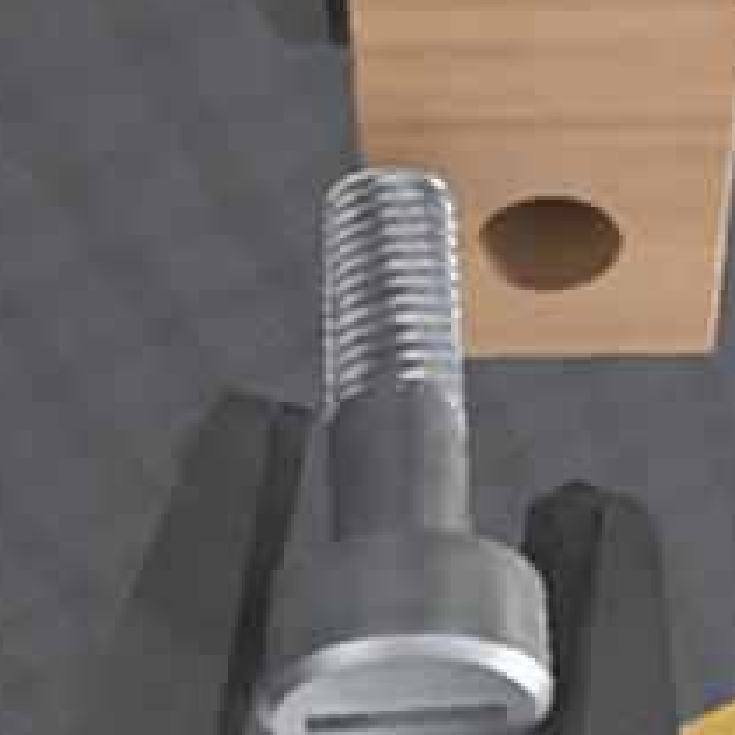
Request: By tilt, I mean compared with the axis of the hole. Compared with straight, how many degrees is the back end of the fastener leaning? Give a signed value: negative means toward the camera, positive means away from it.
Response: +4°
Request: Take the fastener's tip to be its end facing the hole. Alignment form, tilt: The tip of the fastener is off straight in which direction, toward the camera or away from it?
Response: The tip is off straight by 4° toward the camera.
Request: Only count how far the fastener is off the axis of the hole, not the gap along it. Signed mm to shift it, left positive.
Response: -7.6 mm
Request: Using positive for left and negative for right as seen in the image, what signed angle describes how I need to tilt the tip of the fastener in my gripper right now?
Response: -3°
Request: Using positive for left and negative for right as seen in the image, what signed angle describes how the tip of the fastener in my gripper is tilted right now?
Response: 3°
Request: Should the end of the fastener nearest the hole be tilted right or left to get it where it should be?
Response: right
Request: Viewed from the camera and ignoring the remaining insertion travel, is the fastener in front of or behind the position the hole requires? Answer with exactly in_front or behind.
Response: in_front
